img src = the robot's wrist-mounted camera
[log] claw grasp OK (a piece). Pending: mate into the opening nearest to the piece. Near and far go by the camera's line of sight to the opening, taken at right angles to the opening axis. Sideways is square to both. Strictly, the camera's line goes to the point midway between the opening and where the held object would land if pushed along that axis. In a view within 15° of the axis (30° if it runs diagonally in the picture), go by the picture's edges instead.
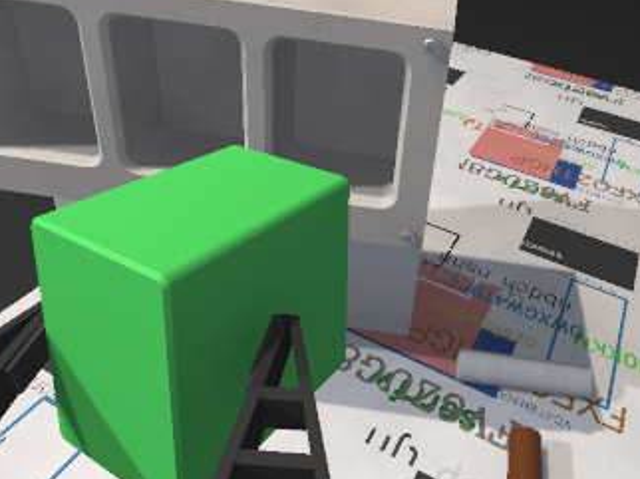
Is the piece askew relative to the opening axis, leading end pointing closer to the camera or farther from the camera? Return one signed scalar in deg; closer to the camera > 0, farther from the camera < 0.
-1

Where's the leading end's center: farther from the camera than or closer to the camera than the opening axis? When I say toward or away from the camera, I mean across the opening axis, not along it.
farther

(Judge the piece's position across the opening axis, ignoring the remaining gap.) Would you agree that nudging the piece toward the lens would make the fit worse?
No

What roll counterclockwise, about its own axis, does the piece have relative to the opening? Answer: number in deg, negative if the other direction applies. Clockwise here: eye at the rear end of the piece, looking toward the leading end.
7

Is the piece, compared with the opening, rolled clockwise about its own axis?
no

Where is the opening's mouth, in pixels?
(334, 128)

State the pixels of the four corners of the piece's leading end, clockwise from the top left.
(234, 145), (348, 179), (344, 361), (240, 313)

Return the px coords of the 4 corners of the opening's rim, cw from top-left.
(269, 40), (406, 59), (390, 205), (271, 188)

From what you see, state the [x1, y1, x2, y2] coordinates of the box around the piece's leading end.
[234, 145, 348, 361]

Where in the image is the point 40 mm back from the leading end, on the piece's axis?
(146, 344)

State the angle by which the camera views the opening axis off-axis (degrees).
33°

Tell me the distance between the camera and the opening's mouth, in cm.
19.0 cm

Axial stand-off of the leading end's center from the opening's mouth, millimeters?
50.5 mm

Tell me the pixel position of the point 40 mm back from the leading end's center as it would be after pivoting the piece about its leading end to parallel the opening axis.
(228, 399)

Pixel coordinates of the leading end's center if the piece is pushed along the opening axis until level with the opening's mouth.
(333, 145)
